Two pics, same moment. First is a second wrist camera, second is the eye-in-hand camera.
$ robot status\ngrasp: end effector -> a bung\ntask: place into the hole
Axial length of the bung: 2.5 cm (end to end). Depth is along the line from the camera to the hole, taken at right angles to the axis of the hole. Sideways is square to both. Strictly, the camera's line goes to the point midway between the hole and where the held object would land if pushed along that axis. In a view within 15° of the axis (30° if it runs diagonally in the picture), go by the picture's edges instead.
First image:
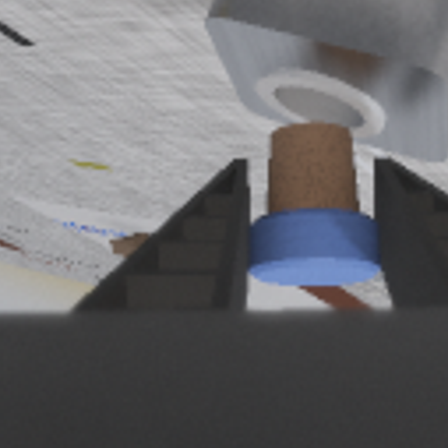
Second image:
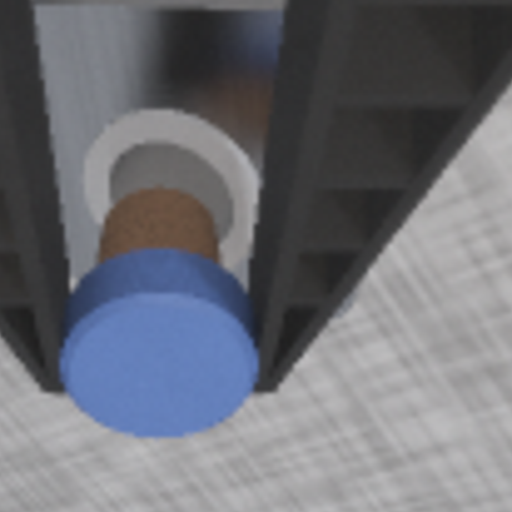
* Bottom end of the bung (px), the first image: [310, 135]
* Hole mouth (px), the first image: [318, 107]
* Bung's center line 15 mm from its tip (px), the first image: [313, 219]
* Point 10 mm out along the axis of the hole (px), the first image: [299, 160]
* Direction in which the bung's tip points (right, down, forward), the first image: [-0.01, -0.96, 0.27]
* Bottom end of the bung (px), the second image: [159, 235]
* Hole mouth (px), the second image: [170, 200]
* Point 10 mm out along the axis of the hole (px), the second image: [141, 248]
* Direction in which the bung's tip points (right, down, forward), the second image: [0.00, -0.76, 0.65]
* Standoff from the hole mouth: 4.5 mm
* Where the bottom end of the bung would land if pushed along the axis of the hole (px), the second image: [171, 214]
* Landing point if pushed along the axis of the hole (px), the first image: [319, 112]
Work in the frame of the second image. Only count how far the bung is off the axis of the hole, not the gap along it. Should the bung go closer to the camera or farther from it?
Closer
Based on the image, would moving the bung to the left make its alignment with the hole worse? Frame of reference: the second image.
No
